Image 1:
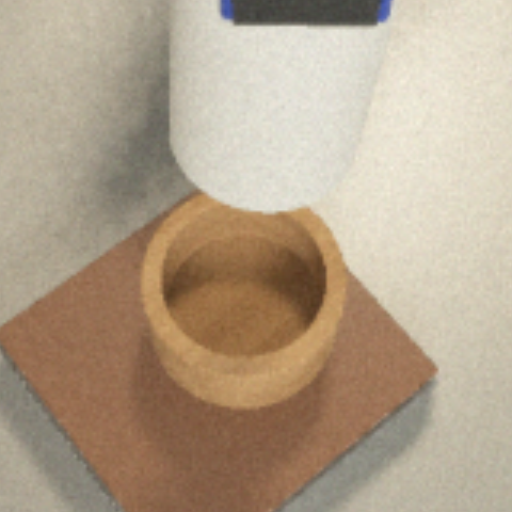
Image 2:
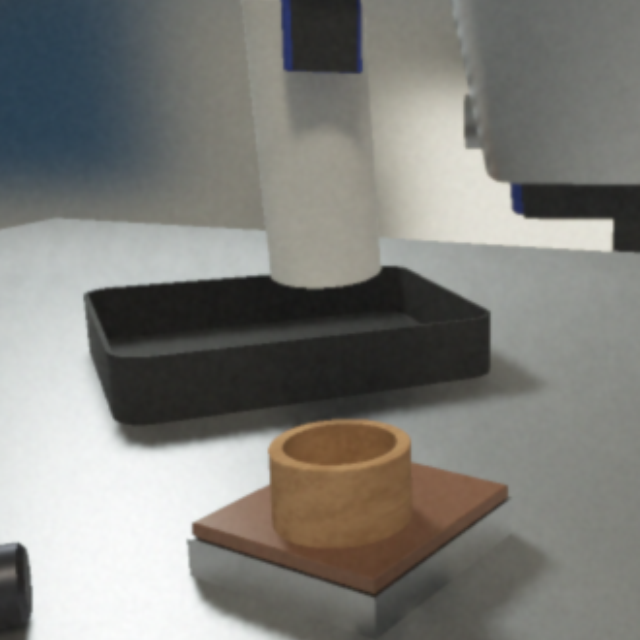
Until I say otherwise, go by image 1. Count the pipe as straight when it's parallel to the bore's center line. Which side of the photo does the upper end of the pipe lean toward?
The right.
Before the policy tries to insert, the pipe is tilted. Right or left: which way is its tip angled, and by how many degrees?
Left, 3 degrees
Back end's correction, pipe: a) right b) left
b
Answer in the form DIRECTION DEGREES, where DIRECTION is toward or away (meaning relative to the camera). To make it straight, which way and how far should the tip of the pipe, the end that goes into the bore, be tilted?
away 5
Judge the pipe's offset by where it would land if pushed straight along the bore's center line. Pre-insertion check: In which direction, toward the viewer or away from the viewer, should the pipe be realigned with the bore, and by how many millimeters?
Toward the viewer, 4.8 mm
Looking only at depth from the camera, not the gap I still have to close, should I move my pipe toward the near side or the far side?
Toward the near side.
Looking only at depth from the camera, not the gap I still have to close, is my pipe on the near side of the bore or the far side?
It's on the far side.
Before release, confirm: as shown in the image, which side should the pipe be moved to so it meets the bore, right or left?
Left
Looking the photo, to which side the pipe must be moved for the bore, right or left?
Left
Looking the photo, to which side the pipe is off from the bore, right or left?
Right
